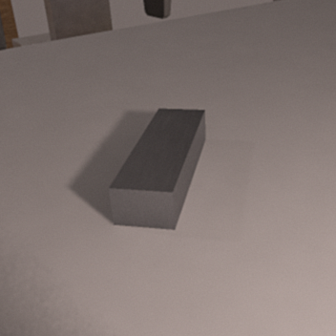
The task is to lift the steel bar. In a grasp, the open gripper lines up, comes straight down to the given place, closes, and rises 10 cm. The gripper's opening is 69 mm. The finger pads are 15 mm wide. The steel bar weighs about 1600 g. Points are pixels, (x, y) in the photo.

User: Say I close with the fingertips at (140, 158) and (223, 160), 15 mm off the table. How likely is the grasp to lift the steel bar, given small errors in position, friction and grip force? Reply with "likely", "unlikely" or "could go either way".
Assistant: could go either way
